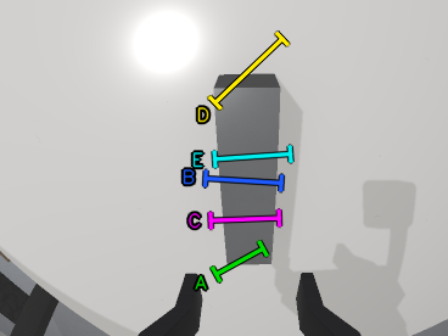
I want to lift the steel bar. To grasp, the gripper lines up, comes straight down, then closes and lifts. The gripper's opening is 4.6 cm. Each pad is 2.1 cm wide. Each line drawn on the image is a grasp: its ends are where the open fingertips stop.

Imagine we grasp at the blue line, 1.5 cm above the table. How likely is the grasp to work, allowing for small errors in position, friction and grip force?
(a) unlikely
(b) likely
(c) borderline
b
